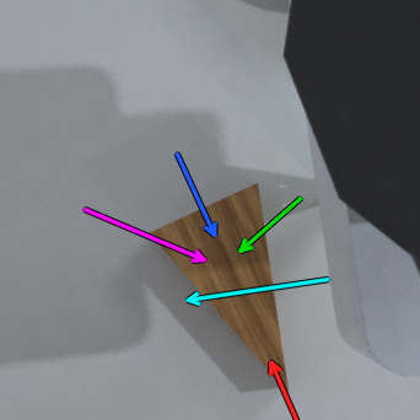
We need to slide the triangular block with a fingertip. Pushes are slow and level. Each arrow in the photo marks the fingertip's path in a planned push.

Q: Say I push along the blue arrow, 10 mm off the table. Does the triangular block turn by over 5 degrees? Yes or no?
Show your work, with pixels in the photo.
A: The push goes from (177, 154) to (214, 234).
In the photo, it goes mostly down.
The center of mass is at (231, 269).
The push's line passes through the center of mass.
Pushing down, through the center of mass, slides it with almost no turn.
Answer: No
